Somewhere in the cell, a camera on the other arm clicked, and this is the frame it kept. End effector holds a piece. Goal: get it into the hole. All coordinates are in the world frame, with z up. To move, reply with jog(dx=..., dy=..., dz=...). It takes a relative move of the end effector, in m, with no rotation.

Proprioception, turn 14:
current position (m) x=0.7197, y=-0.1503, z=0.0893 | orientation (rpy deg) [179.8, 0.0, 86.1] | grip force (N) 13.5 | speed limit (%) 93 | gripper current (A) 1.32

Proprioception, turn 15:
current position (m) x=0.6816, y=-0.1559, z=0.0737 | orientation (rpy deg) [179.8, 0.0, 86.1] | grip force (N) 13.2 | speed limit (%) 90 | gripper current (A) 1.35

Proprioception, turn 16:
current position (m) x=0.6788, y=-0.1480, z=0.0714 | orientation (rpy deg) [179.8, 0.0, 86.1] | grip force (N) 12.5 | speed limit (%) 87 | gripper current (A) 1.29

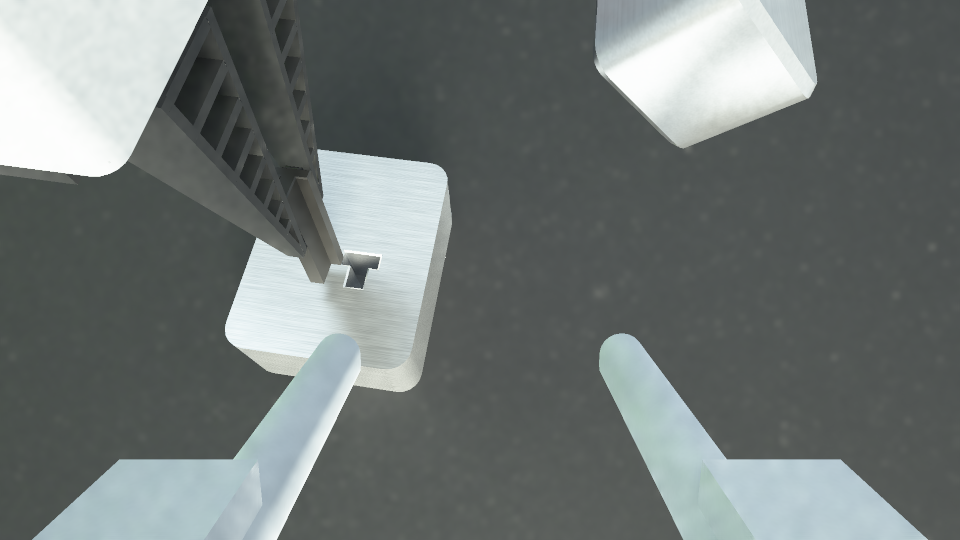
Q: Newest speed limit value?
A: 87%
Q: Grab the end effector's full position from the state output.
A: x=0.6788, y=-0.1480, z=0.0714
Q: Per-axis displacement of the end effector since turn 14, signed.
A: x=-0.0409, y=0.0023, z=-0.0179
